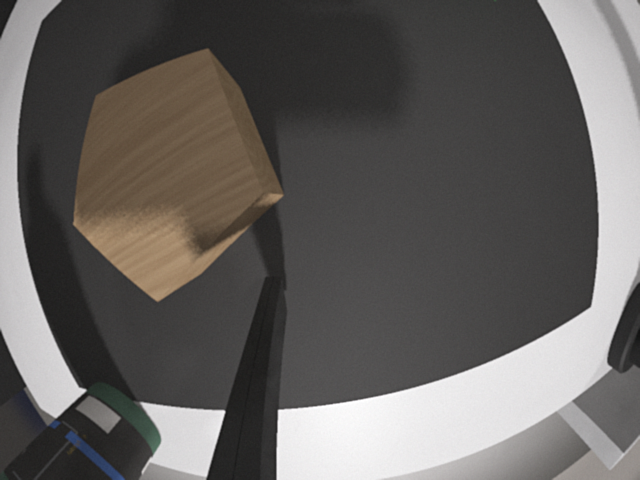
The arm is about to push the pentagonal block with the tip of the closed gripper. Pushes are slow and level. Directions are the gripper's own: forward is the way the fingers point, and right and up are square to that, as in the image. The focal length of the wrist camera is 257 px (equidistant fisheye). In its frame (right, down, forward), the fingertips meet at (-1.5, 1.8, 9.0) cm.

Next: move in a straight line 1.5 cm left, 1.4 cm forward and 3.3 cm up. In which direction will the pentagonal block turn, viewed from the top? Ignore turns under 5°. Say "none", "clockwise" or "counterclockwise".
counterclockwise
